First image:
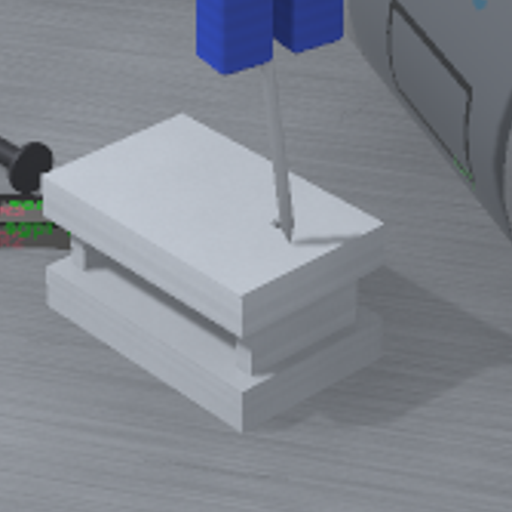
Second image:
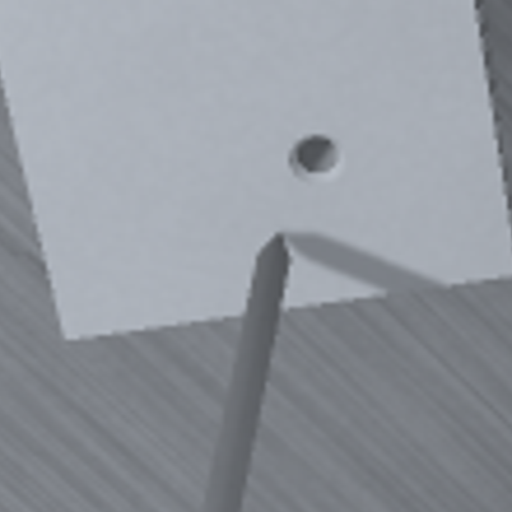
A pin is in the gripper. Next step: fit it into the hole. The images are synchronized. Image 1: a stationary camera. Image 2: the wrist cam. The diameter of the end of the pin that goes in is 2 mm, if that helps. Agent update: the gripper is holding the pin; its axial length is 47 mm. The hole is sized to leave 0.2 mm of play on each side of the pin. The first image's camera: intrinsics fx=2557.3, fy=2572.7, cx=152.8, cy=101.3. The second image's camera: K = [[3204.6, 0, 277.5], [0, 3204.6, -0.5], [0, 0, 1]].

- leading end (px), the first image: (289, 242)
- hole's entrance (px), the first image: (283, 222)
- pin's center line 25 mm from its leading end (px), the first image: (270, 89)
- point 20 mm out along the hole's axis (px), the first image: (283, 100)
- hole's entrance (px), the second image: (317, 159)
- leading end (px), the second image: (279, 234)
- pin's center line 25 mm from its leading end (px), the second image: (229, 470)
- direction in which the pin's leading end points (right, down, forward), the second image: [0.10, -0.43, 0.90]
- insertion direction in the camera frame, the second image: [0.00, -0.47, 0.88]
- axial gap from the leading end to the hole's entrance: 0 mm
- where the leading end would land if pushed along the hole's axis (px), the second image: (279, 232)
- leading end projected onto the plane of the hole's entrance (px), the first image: (289, 243)

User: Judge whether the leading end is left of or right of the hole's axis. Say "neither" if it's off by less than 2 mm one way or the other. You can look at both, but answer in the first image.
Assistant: neither

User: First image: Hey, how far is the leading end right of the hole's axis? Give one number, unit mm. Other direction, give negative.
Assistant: 1

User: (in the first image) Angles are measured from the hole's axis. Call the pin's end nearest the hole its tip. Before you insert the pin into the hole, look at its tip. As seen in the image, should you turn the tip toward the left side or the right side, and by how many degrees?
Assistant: The left side, 6 degrees

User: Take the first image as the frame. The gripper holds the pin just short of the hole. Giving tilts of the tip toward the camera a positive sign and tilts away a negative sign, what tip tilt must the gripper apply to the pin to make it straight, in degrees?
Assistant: +2°

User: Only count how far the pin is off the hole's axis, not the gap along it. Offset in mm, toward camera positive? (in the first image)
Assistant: 5 mm

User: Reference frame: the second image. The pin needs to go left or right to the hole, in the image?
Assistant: Right

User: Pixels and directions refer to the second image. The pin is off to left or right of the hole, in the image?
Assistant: Left
